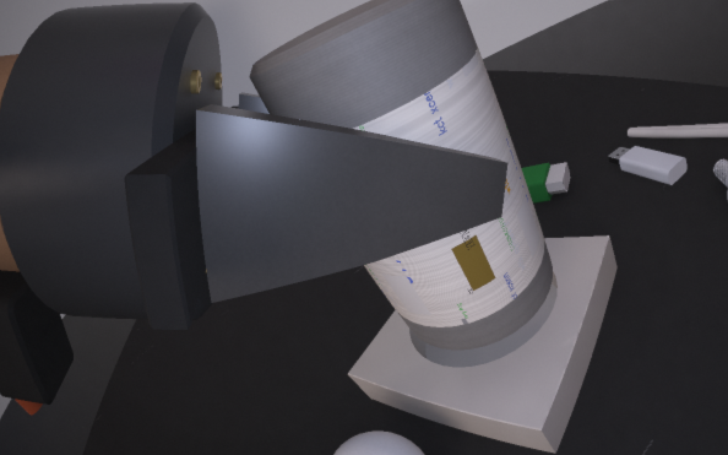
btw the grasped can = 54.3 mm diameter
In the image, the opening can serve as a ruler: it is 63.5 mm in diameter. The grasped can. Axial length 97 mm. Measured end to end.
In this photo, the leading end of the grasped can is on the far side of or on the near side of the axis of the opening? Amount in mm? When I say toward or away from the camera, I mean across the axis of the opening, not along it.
near side, 14 mm

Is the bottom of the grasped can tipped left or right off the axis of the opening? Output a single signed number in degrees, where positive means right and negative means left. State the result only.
-1

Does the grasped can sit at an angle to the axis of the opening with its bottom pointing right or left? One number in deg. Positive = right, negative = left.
-1

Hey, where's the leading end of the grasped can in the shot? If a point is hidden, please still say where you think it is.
(477, 287)

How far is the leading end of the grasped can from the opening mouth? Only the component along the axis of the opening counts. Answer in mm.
19 mm

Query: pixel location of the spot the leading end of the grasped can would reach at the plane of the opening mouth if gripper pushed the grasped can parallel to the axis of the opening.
(495, 321)

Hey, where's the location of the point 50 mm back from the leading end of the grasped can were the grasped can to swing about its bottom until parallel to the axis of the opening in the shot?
(413, 165)

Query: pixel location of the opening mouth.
(480, 302)

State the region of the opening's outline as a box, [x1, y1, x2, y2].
[409, 250, 557, 367]

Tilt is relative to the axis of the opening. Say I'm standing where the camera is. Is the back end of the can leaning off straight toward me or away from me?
Toward

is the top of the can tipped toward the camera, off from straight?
yes
